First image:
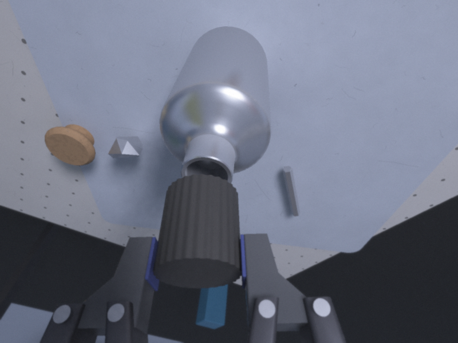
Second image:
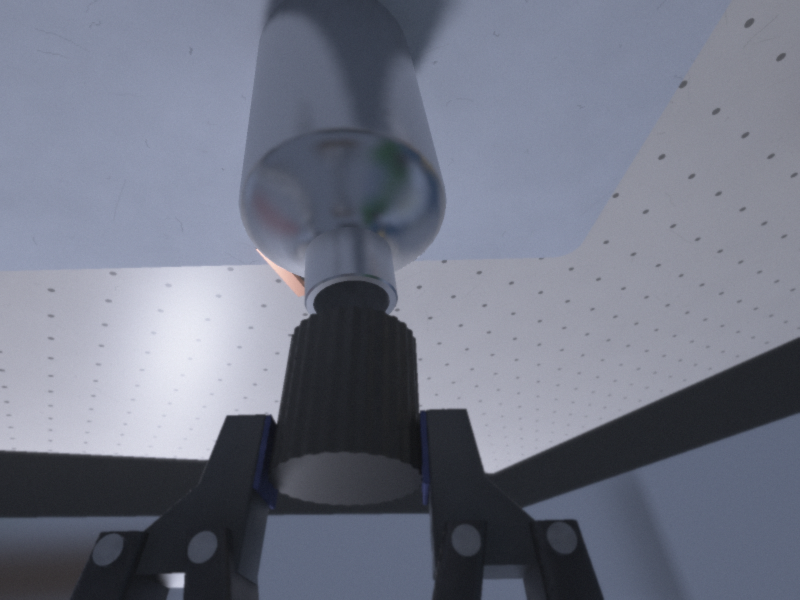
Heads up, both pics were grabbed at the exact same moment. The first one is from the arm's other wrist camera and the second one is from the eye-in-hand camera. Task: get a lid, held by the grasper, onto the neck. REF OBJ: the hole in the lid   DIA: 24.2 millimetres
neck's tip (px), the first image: [206, 176]
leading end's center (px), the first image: [202, 196]
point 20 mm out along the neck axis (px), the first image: [199, 212]
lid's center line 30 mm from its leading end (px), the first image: [198, 269]
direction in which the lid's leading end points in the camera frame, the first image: [-0.02, -0.76, 0.65]
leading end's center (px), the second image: [354, 345]
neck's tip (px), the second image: [351, 303]
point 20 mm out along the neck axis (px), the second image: [356, 375]
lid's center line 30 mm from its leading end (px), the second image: [347, 472]
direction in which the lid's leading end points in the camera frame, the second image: [-0.02, -0.76, 0.65]
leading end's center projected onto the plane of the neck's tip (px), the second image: [351, 304]
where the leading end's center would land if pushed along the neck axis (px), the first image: [206, 176]
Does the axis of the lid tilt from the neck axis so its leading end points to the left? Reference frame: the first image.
yes
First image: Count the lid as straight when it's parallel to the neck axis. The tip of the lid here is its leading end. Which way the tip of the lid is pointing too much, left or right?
It points too much to the left.
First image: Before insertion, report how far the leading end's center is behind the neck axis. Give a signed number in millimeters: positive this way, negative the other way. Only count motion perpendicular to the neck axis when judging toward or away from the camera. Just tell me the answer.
-0.1
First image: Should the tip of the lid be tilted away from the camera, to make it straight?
Yes
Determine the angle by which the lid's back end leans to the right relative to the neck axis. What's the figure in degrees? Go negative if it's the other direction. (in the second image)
-6
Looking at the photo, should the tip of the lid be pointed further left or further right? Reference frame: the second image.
It should be pointed further left.
